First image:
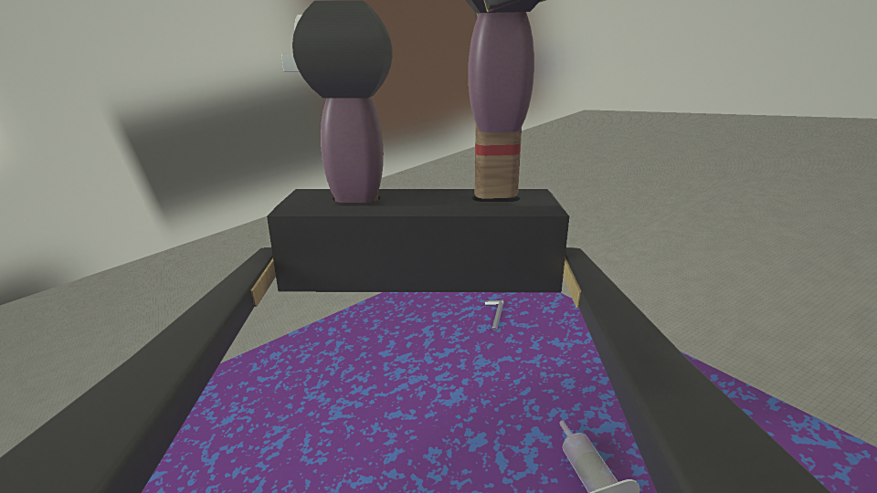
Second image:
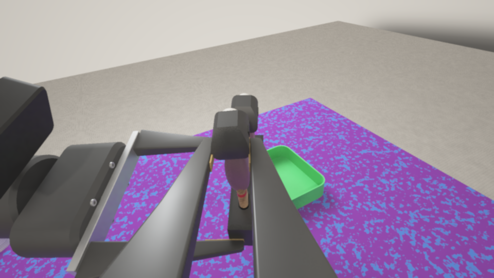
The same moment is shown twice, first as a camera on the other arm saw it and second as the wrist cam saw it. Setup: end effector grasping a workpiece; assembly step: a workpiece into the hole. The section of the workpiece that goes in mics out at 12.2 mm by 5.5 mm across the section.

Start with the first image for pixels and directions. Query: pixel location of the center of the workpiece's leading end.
[496, 195]

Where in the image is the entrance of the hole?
[495, 198]

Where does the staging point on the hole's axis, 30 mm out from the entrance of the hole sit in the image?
[500, 86]

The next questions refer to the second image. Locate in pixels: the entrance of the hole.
[244, 200]

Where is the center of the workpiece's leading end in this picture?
[244, 199]

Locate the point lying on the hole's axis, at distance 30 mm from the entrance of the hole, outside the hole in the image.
[241, 171]

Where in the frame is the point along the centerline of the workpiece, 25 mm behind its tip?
[239, 175]

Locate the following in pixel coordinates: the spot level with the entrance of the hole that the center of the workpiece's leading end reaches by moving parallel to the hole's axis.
[244, 200]

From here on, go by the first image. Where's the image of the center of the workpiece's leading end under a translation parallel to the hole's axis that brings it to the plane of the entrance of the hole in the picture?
[496, 198]

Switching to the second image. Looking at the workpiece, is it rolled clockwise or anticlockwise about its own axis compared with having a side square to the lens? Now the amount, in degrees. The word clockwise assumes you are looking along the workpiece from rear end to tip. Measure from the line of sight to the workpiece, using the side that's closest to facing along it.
clockwise, 10 degrees

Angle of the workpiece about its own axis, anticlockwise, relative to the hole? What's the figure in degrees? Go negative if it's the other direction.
3

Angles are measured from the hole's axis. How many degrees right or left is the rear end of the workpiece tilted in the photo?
4° left.

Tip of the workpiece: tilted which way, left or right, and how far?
4° to the right

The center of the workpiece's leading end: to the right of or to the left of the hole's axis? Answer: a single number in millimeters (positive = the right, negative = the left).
0.0

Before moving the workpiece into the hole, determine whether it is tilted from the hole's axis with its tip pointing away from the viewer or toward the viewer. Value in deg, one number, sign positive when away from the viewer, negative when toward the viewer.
-1

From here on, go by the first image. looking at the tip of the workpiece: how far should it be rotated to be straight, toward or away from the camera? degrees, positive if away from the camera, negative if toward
-4°
